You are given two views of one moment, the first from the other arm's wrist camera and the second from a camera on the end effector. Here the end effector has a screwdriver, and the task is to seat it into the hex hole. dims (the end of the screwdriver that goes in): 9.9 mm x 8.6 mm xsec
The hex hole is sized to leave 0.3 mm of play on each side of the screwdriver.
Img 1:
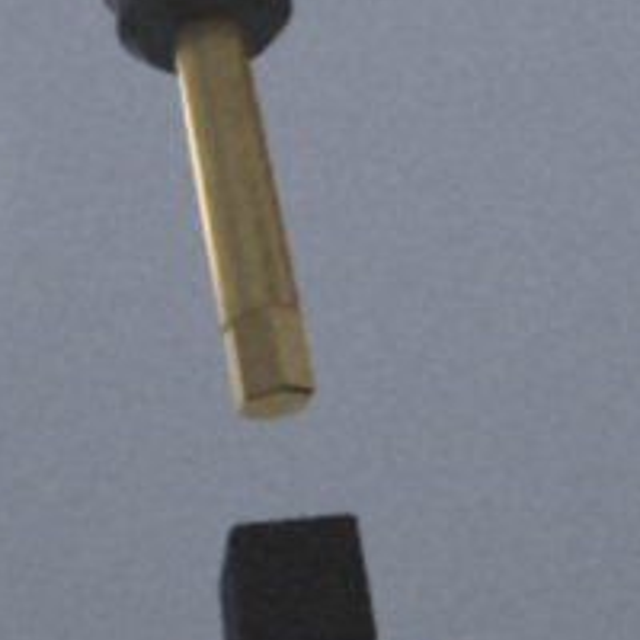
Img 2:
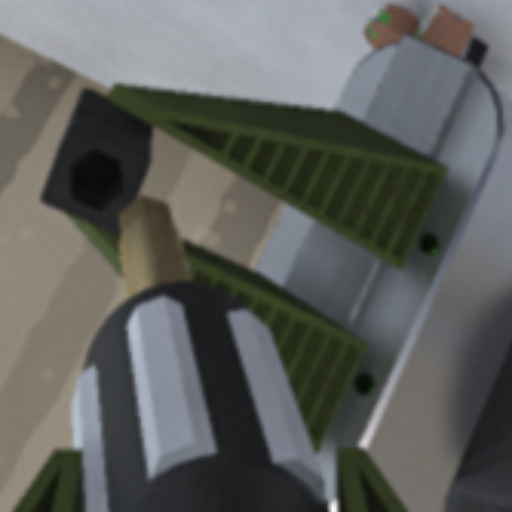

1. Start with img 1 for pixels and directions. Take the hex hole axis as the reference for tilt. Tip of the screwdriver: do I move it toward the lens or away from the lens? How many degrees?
Toward the lens, 7.7°

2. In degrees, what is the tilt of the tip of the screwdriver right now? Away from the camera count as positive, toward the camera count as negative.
+7.7°

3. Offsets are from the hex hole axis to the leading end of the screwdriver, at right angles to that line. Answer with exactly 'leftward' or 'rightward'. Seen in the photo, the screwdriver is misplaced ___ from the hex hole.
rightward

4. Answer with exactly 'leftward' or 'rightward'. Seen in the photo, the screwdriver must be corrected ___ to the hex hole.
leftward

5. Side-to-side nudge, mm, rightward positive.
-1 mm

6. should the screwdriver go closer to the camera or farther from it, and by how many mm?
farther from the camera, 10 mm

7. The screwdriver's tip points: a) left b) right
b

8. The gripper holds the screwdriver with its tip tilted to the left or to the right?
The tip is tilted to the right.

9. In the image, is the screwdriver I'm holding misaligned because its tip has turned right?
Yes
